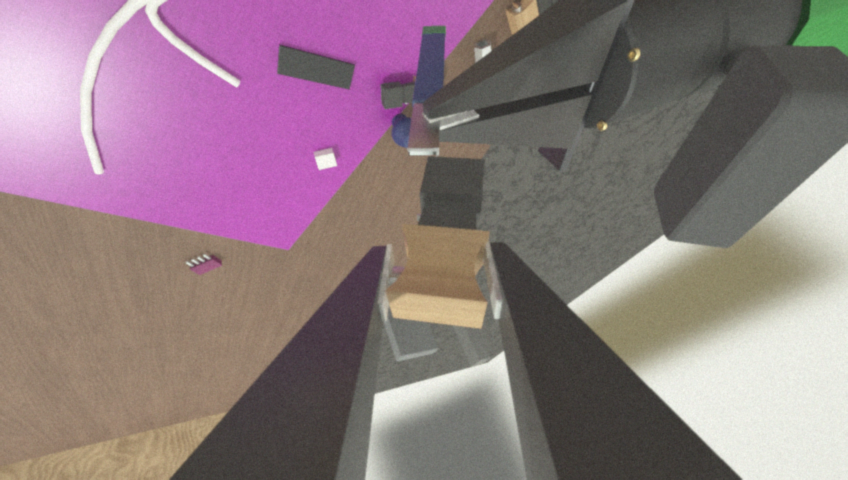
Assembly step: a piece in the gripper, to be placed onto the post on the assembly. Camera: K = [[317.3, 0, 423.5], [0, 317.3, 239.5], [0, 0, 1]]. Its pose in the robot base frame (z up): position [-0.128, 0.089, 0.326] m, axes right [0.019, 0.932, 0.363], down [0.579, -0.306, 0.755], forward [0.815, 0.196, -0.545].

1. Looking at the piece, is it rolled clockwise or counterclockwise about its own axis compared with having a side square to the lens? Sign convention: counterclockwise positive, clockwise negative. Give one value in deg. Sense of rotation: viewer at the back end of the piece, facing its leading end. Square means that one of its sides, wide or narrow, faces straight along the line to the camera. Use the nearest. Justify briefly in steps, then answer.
Across its leading end, its midline runs from [428, 168] to [483, 171]
Square to the camera, that would run from [428, 166] to [483, 173]
So it's rolled about 5° counterclockwise
So: 5
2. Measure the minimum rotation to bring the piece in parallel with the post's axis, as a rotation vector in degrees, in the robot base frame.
[-5, 0, 0]
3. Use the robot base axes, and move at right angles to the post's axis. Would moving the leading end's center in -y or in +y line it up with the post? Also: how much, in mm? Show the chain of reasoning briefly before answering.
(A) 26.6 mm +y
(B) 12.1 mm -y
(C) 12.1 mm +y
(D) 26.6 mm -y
Move right ≈ -13.4 mm, along [0.01, 0.91, 0.42]
Move away from the camera ≈ -3.2 mm, along [1.00, -0.02, 0.01]
y: -13.4 × 0.91 + -3.2 × -0.02 = -12.1 mm
So: B
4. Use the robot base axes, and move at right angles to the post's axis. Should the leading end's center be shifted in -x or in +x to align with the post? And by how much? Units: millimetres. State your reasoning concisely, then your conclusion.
Move right ≈ -13.4 mm, along [0.01, 0.91, 0.42]
Move away from the camera ≈ -3.2 mm, along [1.00, -0.02, 0.01]
x: -13.4 × 0.01 + -3.2 × 1.0 = -3.3 mm
So: -x, 3.3 mm
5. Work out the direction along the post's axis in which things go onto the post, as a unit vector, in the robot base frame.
[0.02, 0.41, -0.91]
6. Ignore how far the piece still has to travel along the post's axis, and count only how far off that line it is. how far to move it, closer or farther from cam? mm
closer, 3.2 mm
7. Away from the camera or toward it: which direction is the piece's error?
Away from the camera.
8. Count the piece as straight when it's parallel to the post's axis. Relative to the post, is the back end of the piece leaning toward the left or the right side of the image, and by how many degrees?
Toward the left side, 5 degrees
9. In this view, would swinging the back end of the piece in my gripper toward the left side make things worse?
Yes
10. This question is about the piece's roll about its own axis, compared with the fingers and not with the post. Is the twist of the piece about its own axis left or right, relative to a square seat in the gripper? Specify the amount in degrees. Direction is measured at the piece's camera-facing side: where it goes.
0°
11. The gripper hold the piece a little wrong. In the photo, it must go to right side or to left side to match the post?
Left side
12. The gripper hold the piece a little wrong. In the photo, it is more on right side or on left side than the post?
Right side
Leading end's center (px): [455, 170]
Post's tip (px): [423, 153]
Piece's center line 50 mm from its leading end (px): [440, 276]
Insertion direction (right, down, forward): [0.06, -0.80, 0.59]
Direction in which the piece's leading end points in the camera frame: [0.15, -0.79, 0.59]
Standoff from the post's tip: 5.9 mm
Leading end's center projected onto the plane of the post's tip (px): [455, 160]
